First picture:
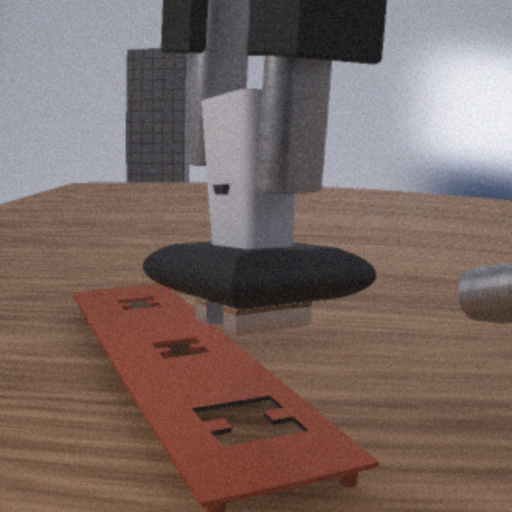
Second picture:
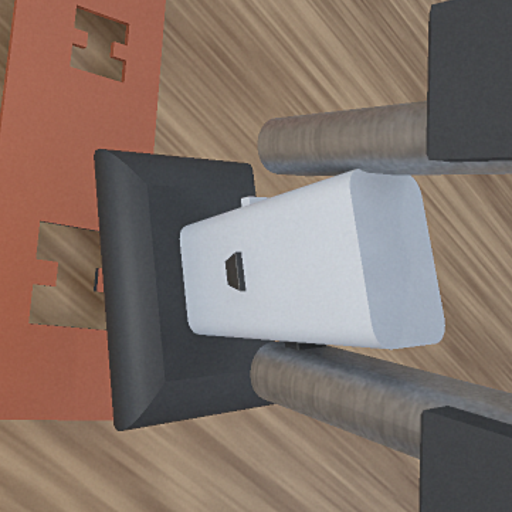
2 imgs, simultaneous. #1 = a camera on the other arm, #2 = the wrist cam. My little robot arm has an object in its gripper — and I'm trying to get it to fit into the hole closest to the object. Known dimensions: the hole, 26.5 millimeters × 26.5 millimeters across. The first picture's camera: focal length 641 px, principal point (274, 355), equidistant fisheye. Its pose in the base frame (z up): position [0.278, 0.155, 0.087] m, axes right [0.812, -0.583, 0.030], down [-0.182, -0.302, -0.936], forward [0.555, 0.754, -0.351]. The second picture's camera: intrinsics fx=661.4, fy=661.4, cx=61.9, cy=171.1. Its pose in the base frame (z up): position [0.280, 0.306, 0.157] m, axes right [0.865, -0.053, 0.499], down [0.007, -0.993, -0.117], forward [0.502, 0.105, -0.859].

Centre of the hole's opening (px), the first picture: (248, 419)
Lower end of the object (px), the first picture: (252, 323)
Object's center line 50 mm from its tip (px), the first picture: (250, 140)
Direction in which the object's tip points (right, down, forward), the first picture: [0.00, 0.97, 0.25]
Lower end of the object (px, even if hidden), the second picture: (145, 286)
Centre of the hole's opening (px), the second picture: (77, 277)
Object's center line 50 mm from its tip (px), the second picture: (331, 264)
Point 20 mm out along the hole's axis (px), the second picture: (120, 278)
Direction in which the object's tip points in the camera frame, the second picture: [-0.52, 0.22, 0.83]
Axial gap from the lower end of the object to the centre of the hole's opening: 30.2 mm
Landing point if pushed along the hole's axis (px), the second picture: (77, 282)
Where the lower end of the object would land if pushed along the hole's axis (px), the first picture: (250, 421)
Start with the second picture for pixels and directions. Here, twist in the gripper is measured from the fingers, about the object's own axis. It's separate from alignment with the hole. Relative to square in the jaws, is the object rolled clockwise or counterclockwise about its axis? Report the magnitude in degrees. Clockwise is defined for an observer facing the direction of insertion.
0°
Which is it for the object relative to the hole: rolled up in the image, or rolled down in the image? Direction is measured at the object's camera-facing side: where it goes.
Down
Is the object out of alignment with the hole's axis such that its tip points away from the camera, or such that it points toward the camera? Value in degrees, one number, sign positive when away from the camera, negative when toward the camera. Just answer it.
-1
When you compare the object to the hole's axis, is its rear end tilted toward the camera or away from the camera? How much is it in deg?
Away, 1°
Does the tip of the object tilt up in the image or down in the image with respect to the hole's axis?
Down
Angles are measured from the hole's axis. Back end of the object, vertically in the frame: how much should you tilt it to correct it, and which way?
6°, down
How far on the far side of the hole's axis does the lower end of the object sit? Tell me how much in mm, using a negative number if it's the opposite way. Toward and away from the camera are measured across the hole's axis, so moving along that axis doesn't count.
-0.1
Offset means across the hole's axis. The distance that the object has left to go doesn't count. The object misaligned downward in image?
Yes
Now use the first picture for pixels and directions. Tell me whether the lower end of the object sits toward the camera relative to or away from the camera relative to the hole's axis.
Toward
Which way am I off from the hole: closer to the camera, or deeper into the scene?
Closer to the camera.
